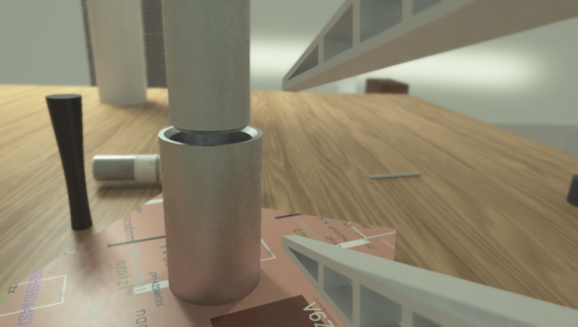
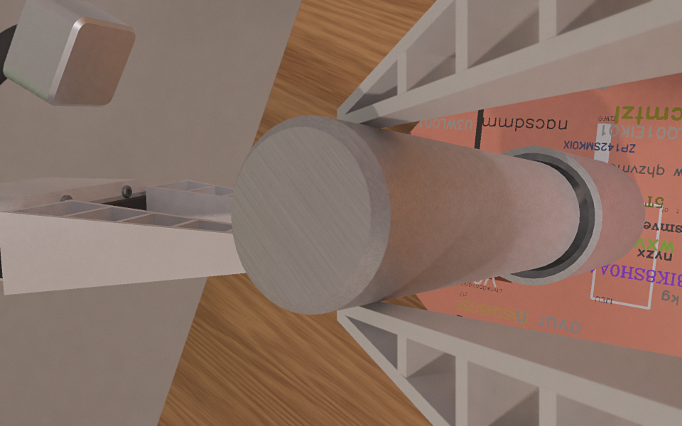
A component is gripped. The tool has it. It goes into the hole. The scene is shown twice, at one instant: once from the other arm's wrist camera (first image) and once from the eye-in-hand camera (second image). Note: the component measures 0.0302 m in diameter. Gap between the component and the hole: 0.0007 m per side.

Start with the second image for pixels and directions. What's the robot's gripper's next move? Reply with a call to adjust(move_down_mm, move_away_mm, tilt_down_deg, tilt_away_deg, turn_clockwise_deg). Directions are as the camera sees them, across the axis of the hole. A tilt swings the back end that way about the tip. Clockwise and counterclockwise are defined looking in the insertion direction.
adjust(0.3, -0.1, 1, 0, 0)
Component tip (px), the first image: (210,126)
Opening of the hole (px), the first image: (211,132)
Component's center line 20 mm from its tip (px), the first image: (209,73)
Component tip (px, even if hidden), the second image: (526,214)
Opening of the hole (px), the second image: (529,215)
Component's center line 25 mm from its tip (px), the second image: (493,214)
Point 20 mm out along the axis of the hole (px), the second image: (504,216)
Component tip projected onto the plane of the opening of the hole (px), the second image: (529,214)
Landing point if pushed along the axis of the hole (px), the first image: (211,132)

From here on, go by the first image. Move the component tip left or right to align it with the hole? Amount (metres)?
Right, 0.0002 m
